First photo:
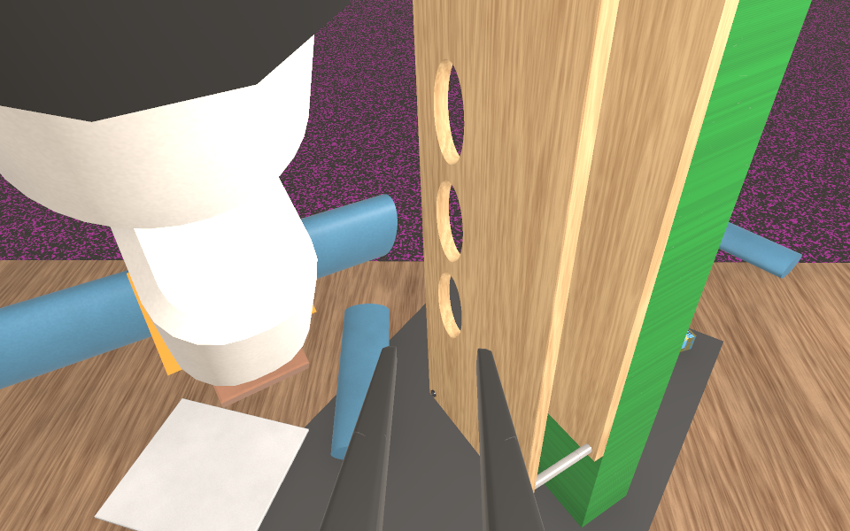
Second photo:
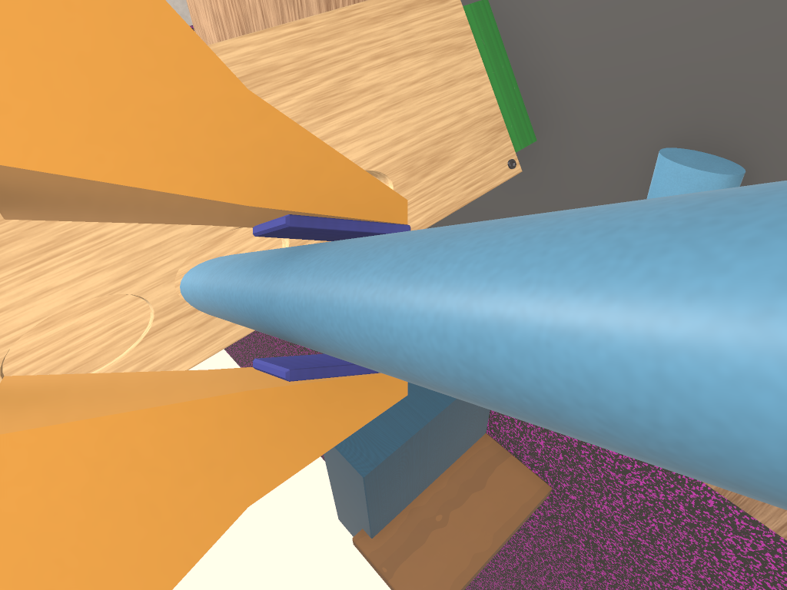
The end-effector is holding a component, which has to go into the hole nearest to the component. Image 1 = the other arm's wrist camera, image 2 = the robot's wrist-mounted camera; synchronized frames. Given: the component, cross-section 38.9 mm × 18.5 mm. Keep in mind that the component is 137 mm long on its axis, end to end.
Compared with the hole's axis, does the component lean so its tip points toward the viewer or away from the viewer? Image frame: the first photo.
away
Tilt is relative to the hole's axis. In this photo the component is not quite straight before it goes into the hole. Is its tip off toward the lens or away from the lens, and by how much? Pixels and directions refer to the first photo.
Away from the lens, 1.7°
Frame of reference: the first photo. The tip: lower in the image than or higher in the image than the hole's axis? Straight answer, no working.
higher
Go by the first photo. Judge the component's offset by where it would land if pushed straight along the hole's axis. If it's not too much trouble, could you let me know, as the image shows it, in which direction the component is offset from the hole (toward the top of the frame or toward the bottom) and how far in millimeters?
Toward the top of the frame, 8.5 mm
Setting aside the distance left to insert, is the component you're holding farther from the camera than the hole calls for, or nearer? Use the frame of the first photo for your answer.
Farther
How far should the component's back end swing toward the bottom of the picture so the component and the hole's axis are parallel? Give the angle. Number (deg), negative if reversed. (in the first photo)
2.7
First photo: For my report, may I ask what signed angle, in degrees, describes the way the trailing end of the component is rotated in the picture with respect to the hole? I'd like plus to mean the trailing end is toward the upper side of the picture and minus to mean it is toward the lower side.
+2.7°
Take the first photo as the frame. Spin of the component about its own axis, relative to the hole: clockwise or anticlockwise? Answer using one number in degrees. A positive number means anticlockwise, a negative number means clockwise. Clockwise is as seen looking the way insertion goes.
-28.8
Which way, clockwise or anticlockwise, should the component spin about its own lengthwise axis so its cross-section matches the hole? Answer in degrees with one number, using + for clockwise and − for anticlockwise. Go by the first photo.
-28.8
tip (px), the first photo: (382, 226)
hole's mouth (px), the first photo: (449, 223)
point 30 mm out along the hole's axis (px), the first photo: (385, 248)
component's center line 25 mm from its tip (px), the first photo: (323, 245)
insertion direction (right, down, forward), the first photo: [0.85, -0.36, 0.39]
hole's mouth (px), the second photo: (235, 262)
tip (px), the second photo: (256, 287)
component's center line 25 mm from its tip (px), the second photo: (285, 290)
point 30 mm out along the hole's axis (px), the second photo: (267, 257)
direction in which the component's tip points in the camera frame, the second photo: [-0.50, -0.03, 0.86]
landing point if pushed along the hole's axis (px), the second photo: (228, 288)
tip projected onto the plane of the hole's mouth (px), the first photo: (440, 204)
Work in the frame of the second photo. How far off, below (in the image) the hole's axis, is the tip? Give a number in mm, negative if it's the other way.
7.9
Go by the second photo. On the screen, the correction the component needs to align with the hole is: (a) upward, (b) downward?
(a) upward
